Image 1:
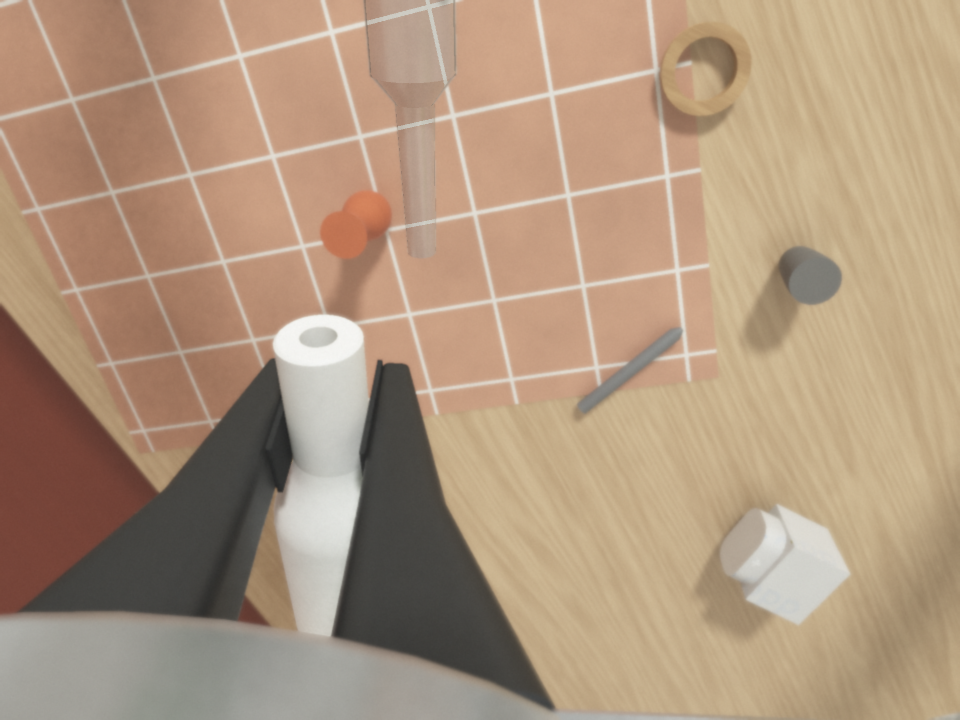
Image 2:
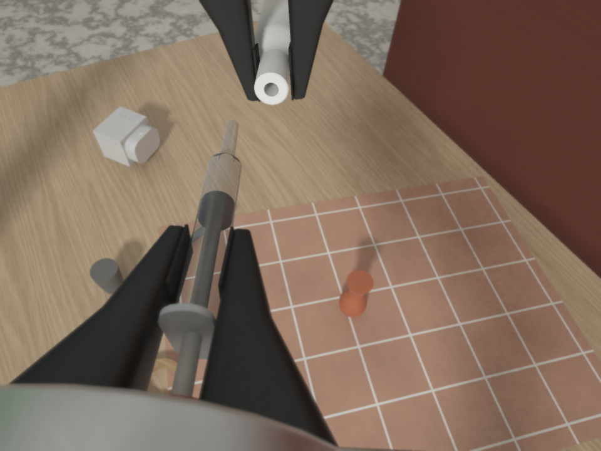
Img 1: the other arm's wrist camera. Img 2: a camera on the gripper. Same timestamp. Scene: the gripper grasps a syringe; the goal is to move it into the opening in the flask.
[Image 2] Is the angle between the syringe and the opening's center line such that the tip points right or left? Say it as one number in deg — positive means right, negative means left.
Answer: -2
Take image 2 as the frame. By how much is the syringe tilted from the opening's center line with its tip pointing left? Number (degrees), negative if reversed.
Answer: 2
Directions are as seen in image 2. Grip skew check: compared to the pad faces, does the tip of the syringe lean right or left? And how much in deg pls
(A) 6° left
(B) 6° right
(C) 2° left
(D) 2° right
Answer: C
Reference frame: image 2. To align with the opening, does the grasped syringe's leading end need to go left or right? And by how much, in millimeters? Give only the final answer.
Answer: 9 mm right
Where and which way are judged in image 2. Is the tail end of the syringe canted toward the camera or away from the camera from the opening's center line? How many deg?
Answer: 1° away
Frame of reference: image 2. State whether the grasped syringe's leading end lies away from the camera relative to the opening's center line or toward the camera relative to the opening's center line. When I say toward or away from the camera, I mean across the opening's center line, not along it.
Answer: away
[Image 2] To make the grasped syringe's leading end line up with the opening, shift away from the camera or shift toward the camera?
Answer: toward
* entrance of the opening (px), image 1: [318, 336]
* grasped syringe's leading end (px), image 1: [421, 252]
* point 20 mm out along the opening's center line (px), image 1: [297, 178]
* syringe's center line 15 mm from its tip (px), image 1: [415, 128]
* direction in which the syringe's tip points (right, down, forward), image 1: [0.00, 0.83, 0.56]
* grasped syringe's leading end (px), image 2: [233, 125]
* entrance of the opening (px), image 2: [271, 89]
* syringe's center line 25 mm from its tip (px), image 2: [223, 176]
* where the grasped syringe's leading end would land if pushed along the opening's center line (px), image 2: [236, 111]
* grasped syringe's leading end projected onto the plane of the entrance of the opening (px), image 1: [423, 309]
